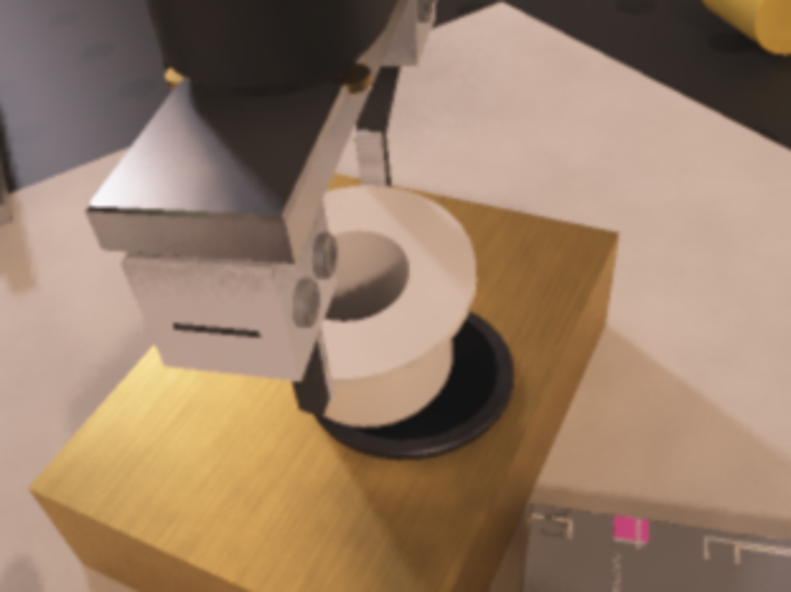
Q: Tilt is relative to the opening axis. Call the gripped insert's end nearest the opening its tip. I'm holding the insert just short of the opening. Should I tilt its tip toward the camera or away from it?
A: Toward the camera.

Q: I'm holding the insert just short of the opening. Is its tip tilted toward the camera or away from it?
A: Away from the camera.

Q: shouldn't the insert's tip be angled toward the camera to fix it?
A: yes

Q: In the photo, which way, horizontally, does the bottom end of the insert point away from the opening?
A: Right

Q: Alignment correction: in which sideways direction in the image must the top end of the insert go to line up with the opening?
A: Right

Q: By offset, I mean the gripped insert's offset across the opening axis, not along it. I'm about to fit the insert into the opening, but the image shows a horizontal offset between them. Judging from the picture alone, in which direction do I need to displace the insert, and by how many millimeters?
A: Right, 6.7 mm.

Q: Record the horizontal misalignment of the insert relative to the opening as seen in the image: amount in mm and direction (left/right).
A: 6.7 mm left

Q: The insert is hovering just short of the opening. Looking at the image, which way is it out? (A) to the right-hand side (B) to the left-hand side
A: B

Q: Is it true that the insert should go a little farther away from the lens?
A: No
